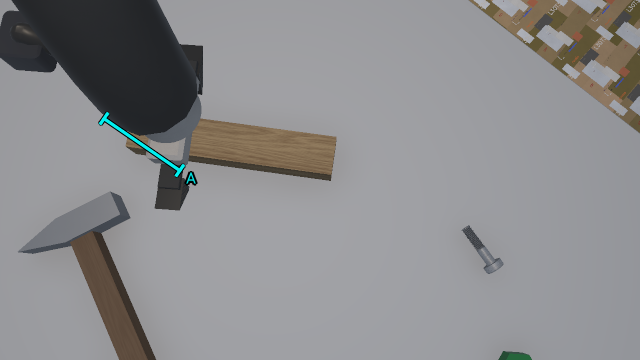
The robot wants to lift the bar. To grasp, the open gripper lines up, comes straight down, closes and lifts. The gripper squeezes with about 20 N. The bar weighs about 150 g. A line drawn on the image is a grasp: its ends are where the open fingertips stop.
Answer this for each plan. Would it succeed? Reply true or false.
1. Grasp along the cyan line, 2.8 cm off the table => false
